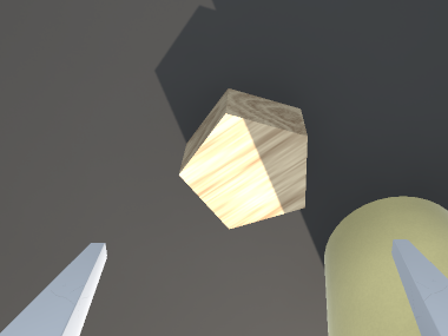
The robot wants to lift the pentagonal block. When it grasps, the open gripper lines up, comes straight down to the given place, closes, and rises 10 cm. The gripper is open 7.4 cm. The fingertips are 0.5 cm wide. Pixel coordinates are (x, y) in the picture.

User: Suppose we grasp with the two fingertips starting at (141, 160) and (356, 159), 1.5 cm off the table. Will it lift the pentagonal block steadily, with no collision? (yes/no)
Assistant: yes
